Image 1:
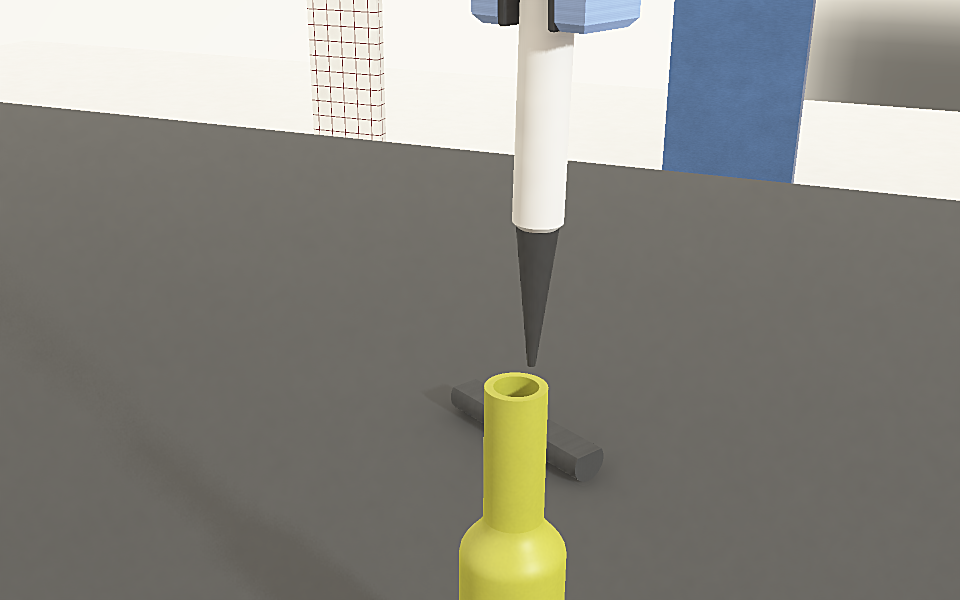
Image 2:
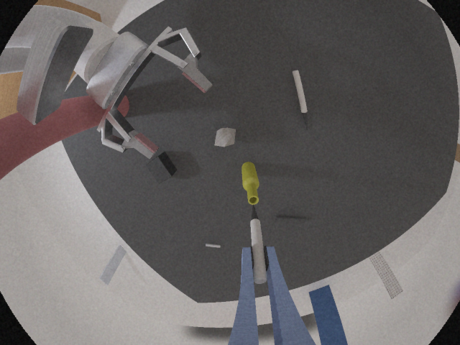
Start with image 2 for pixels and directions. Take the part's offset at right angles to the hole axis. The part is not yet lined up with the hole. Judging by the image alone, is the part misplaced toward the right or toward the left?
Toward the left
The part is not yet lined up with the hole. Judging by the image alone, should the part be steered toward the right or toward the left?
Toward the right
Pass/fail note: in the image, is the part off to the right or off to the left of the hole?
Off to the left
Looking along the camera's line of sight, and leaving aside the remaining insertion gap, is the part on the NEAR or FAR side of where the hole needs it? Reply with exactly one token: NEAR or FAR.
FAR
